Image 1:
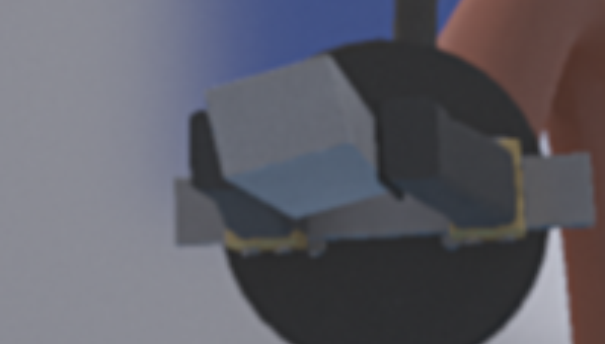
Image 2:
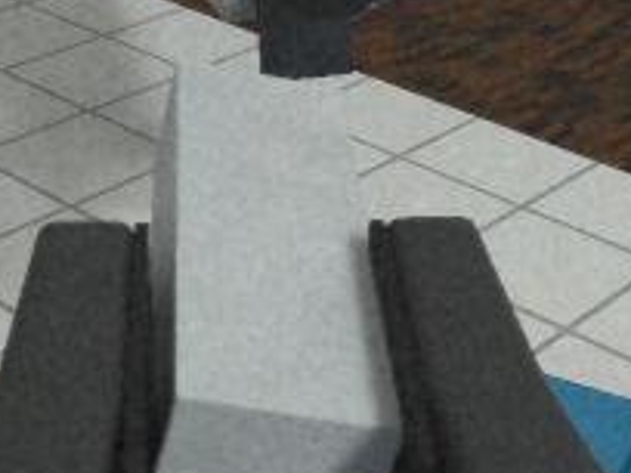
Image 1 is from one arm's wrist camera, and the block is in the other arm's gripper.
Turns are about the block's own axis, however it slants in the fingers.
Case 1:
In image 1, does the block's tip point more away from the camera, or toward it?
Toward
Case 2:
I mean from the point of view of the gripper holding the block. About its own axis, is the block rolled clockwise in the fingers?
Yes
